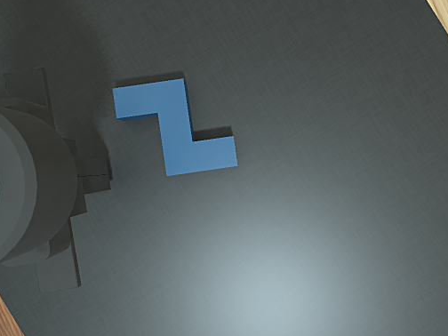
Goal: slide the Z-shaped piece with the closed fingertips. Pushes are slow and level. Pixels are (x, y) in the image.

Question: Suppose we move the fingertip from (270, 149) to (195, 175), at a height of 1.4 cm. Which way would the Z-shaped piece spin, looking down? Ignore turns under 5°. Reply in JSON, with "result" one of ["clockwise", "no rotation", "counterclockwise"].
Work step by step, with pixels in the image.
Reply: In the image, it goes mostly left.
The center of mass is at (177, 128).
The push's line passes below the center of mass.
Pushing left, below the center of mass, turns it clockwise.
Answer: {"result": "clockwise"}
